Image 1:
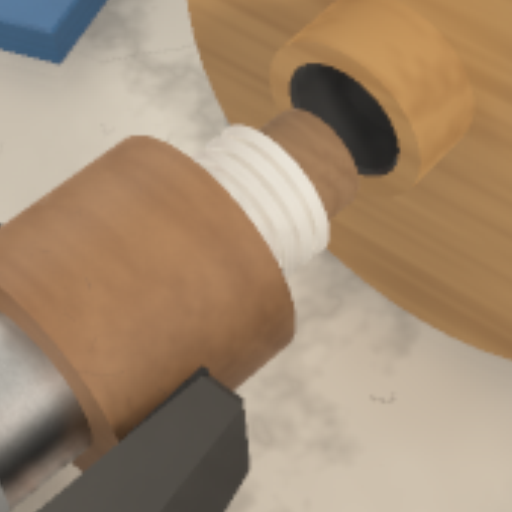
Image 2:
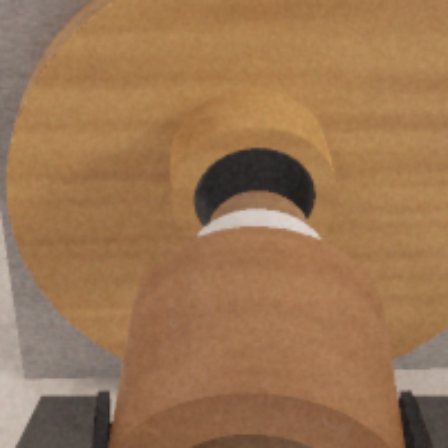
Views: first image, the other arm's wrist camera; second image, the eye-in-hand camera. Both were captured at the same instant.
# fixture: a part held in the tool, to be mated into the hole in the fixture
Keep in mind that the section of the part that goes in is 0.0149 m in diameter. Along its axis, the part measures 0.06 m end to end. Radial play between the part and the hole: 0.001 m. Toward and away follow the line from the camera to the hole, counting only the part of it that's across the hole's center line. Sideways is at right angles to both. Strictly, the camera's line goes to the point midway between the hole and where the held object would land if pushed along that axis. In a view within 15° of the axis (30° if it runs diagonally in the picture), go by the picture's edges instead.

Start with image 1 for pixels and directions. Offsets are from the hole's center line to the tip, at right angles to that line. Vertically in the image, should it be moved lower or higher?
Higher
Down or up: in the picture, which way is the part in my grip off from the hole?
down
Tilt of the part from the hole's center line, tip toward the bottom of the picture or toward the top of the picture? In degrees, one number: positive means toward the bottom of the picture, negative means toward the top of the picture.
5
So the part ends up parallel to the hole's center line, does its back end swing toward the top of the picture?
No
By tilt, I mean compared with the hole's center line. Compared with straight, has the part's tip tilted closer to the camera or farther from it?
Closer to the camera.
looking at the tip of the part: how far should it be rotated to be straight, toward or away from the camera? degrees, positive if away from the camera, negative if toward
+3°
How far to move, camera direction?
2 mm toward the camera.
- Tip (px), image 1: [319, 154]
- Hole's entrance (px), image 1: [343, 120]
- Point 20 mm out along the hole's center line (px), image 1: [244, 212]
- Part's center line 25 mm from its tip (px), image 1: [178, 264]
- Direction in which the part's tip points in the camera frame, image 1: [0.70, -0.56, 0.44]
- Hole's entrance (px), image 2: [254, 199]
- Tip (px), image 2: [258, 230]
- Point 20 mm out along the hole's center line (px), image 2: [267, 285]
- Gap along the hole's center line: 5 mm
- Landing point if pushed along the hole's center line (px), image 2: [255, 209]
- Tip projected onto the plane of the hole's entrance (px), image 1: [344, 131]
